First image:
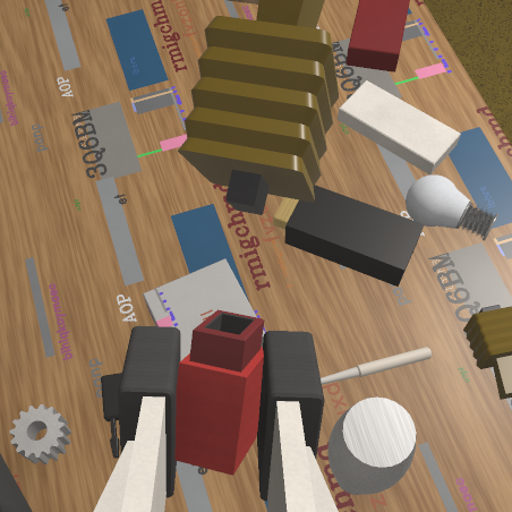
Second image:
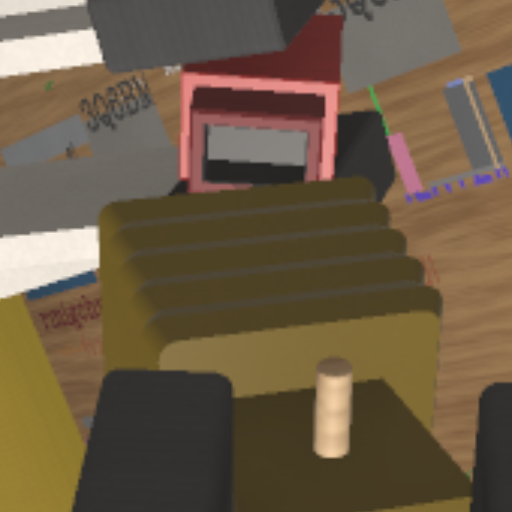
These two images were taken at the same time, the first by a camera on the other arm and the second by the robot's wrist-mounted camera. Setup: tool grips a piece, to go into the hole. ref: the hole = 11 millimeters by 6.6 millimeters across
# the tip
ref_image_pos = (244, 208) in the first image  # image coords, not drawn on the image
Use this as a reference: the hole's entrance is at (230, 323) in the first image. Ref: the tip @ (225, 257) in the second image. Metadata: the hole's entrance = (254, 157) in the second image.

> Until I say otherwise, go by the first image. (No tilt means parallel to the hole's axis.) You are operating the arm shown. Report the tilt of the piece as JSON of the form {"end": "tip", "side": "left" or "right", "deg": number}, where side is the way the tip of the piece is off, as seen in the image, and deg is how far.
{"end": "tip", "side": "left", "deg": 6}
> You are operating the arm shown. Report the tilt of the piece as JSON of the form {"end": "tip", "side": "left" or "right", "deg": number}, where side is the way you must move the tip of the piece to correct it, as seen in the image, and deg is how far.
{"end": "tip", "side": "right", "deg": 6}
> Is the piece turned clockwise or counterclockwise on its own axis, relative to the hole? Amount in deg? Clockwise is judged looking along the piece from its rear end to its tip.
counterclockwise, 2 degrees
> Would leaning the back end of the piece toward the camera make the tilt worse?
No
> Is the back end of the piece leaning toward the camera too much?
No
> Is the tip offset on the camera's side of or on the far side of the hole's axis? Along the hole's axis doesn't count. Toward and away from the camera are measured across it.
camera's side
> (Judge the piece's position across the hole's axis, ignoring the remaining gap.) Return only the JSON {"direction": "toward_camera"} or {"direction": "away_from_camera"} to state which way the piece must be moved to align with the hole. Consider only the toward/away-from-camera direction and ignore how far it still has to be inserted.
{"direction": "away_from_camera"}
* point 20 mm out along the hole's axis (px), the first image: (242, 220)
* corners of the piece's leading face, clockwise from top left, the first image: (226, 200), (253, 206), (261, 215), (236, 210)
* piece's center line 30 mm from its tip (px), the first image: (281, 45)
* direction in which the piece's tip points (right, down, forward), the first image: [-0.22, 0.97, 0.03]
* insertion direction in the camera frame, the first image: [-0.11, 0.94, 0.31]
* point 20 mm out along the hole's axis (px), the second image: (243, 242)
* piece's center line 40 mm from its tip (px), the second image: (335, 499)
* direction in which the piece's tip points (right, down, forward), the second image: [-0.29, -0.54, 0.79]
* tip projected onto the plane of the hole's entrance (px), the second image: (239, 159)
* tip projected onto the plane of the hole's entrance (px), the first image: (230, 325)
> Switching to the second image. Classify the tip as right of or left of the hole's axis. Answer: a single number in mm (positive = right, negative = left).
-1.6
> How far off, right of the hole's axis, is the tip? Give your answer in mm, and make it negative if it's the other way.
-1.6
